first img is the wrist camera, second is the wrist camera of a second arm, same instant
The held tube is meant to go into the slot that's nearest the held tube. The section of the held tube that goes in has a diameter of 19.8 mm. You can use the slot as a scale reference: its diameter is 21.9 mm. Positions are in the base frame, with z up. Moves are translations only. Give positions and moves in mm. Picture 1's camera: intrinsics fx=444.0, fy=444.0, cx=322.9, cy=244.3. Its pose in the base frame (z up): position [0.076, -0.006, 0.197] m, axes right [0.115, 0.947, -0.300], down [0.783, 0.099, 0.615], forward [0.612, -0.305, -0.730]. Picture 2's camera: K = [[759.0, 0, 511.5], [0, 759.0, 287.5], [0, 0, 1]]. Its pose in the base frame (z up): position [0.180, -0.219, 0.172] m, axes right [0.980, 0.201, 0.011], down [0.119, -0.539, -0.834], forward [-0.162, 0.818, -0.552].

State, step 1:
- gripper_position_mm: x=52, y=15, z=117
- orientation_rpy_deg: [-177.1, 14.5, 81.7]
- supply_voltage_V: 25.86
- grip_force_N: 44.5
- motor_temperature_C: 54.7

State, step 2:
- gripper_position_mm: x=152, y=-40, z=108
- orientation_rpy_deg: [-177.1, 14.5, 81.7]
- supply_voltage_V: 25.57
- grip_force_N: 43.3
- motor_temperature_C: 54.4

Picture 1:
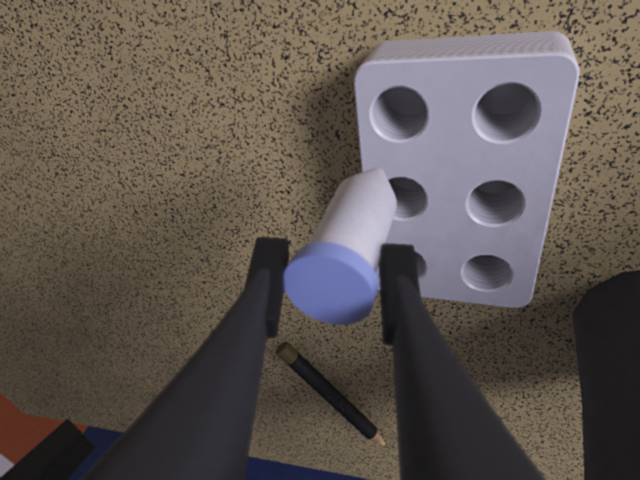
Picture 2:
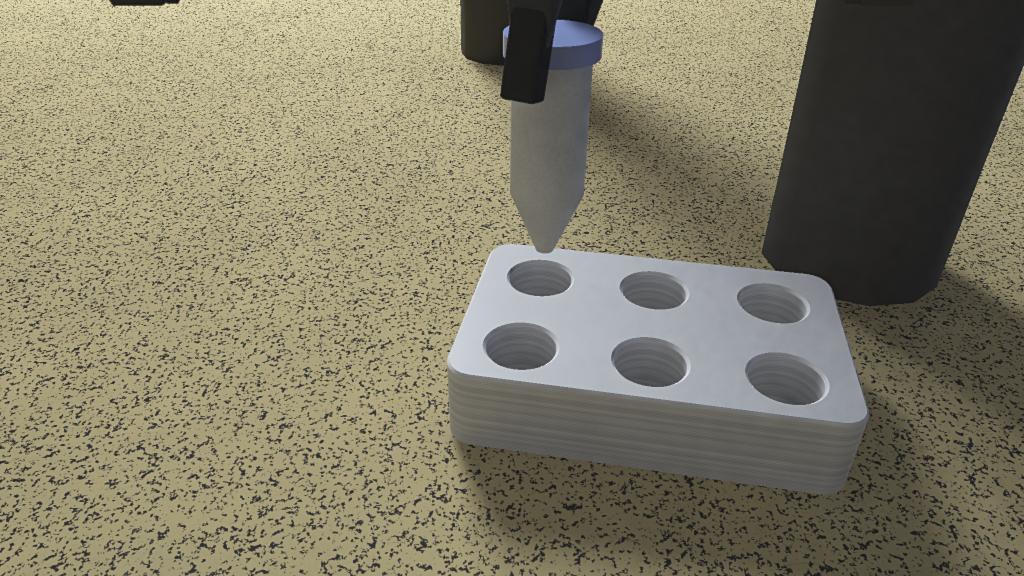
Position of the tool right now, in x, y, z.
x=152, y=-40, z=108
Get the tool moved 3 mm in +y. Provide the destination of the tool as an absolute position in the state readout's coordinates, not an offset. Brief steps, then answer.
Now at x=152, y=-40, z=108
Move by x=0, y=3, z=0
x: 152 + 0 = 152
y: -40 + 3 = -37
z: 108 + 0 = 108
Answer: x=152, y=-37, z=108
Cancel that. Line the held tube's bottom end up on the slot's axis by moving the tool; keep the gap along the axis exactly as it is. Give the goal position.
x=146, y=-39, z=108
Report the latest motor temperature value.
54.4 C
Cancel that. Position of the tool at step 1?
x=52, y=15, z=117
